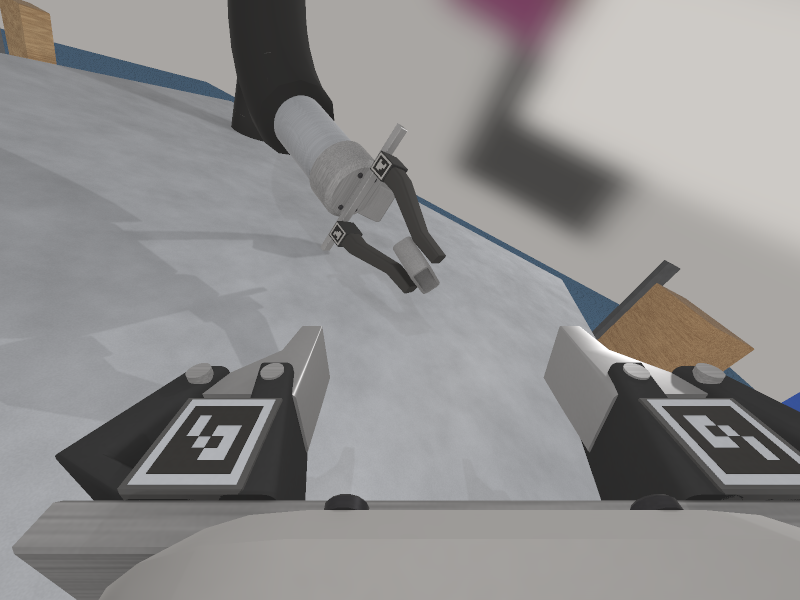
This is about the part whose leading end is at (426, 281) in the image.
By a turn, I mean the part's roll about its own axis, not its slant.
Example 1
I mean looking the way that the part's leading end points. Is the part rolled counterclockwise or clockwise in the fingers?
Counterclockwise
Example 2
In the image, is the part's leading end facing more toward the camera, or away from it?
Toward
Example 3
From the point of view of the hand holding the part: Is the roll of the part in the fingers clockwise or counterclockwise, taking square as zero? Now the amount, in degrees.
Counterclockwise, 27 degrees
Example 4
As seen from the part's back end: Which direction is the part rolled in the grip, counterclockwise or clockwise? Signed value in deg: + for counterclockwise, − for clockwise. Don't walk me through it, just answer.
27
